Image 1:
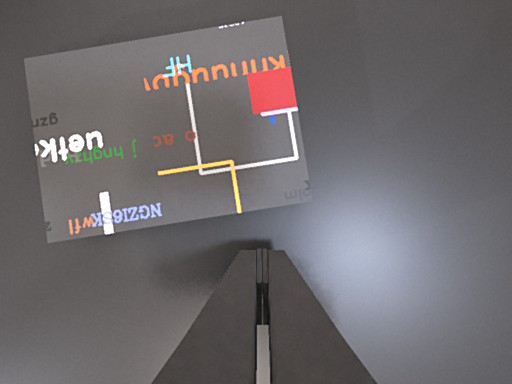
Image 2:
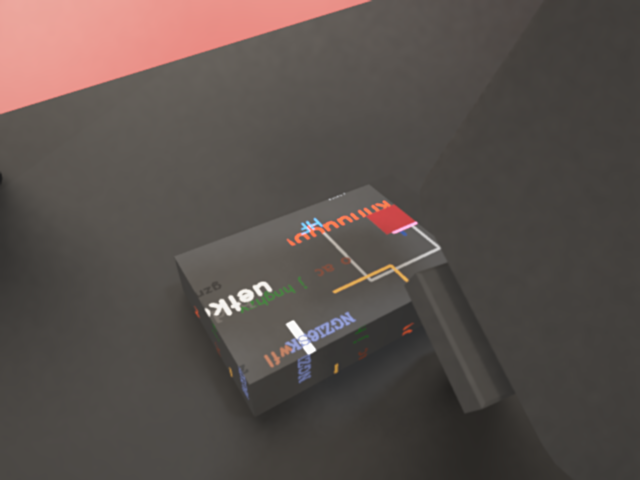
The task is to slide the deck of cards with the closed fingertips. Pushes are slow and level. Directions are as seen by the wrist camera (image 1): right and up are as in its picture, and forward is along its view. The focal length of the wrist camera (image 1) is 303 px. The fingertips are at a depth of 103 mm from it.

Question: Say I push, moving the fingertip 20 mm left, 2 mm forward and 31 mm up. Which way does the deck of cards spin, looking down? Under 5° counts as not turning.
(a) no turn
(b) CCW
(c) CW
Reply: a

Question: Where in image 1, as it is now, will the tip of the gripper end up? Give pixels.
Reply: (204, 178)

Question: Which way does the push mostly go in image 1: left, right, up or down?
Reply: up

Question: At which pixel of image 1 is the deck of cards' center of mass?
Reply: (173, 134)

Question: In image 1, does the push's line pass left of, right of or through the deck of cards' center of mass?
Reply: Through it

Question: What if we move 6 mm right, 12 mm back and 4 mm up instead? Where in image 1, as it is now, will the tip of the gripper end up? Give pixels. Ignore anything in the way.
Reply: (282, 265)
